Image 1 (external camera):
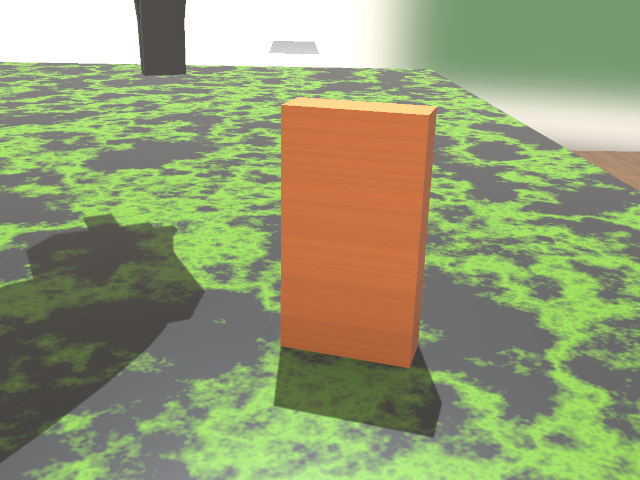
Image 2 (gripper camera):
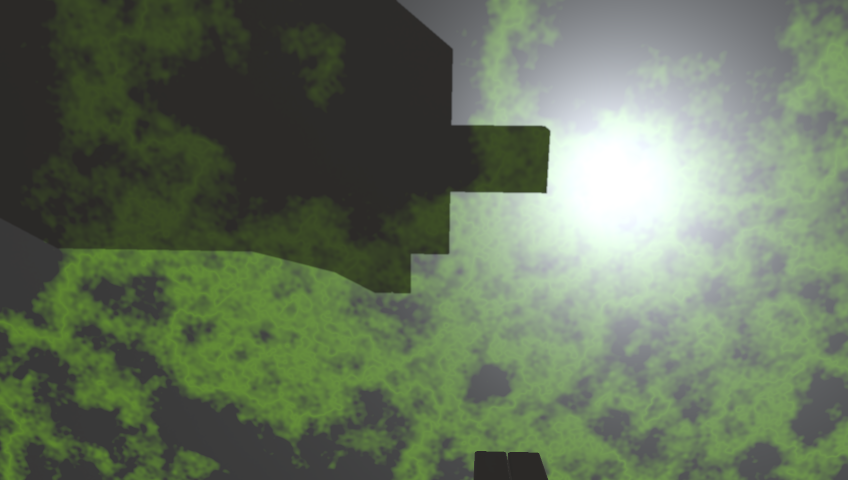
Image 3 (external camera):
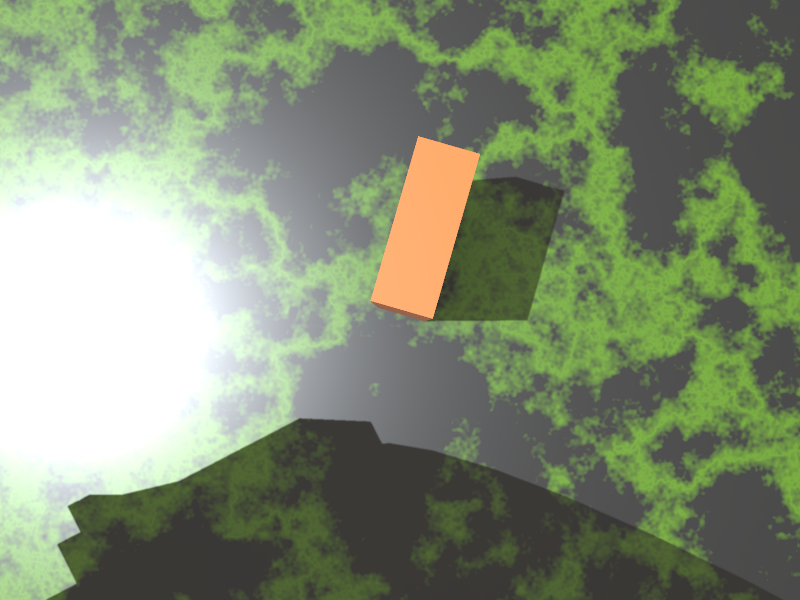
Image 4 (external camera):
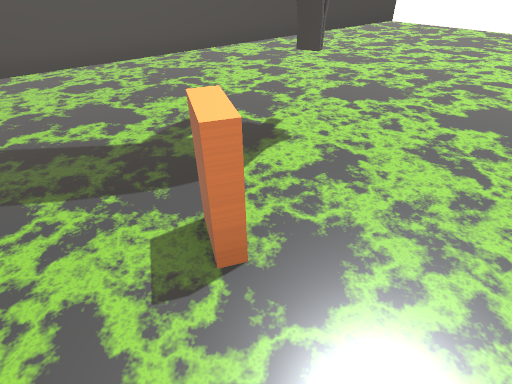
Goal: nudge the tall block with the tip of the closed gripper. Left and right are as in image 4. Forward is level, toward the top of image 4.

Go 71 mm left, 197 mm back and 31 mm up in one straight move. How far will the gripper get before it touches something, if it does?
All the way
